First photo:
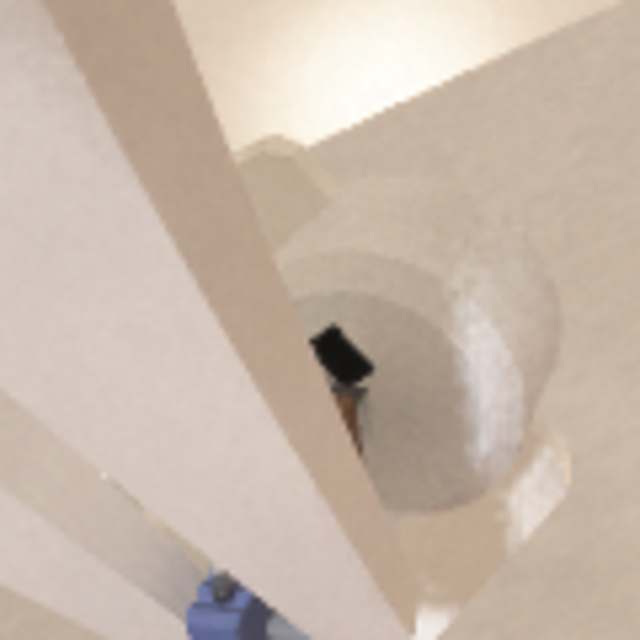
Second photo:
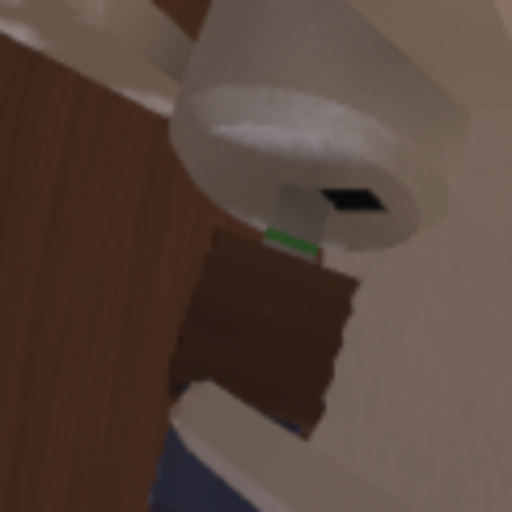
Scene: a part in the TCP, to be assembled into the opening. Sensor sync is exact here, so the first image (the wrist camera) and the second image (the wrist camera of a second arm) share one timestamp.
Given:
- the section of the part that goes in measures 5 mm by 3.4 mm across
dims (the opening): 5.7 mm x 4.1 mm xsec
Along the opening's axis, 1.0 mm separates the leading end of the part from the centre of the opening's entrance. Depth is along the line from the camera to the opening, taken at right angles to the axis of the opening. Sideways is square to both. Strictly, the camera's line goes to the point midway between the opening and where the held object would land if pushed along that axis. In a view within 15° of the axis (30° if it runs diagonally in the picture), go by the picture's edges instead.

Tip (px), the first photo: (353,407)
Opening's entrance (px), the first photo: (339,357)
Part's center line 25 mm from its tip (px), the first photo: (254,609)
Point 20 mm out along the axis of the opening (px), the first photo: (258,502)
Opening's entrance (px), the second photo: (354,201)
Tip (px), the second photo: (304,200)
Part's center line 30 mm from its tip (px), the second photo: (214,503)
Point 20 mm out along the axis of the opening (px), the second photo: (305,400)
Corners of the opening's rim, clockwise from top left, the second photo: (318,189), (371,189), (389,212), (337,211)
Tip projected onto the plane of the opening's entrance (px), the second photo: (307,190)
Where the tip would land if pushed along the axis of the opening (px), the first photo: (356,401)
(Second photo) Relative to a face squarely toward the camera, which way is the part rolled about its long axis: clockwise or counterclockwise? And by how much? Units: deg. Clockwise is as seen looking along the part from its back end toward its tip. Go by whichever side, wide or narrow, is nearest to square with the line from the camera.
Hard to tell from this view: somewhere between 19° clockwise and 19° counterclockwise. A closer look or another angle would help.
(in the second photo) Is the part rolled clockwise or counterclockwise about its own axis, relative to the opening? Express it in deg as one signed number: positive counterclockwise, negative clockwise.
-38
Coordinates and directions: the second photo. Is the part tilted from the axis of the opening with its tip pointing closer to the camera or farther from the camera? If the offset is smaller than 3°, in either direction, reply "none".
none
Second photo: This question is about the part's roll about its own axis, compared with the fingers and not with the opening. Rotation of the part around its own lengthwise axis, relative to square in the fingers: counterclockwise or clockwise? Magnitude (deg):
Clockwise, 13°
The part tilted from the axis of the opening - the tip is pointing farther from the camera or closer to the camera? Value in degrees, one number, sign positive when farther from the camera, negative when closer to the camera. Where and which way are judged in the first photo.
-2
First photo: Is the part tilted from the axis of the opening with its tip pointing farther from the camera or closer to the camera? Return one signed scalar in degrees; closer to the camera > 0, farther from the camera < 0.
2
